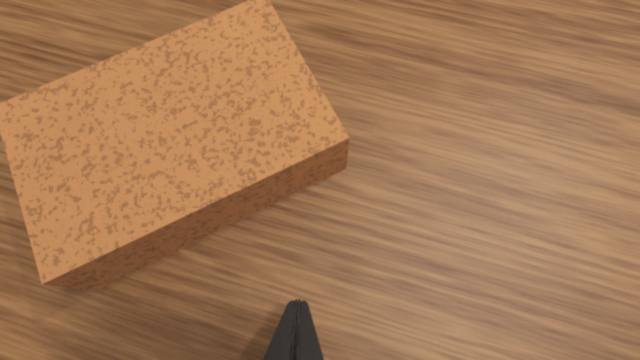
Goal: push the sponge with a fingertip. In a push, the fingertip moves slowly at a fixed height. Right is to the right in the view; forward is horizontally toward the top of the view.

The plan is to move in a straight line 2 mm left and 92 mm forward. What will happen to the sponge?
It slides, and turns counterclockwise by about 30° (seen from above).

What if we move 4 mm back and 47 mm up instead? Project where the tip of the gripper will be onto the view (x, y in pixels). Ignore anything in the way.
(282, 319)
